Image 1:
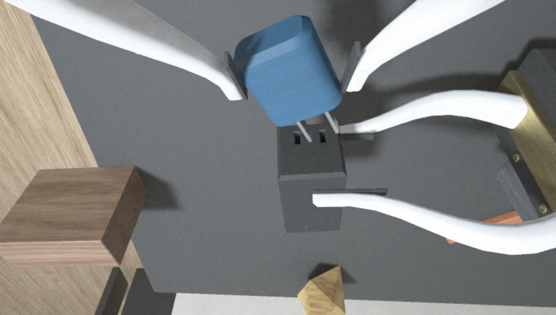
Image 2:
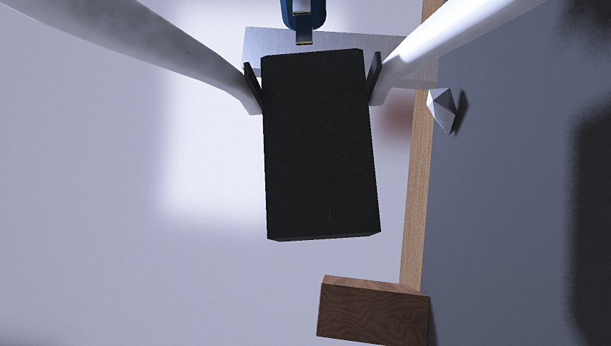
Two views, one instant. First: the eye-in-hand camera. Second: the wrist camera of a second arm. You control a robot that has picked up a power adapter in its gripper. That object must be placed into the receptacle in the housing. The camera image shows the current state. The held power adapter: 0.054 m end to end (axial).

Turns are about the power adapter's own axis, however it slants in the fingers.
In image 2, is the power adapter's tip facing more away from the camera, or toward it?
toward
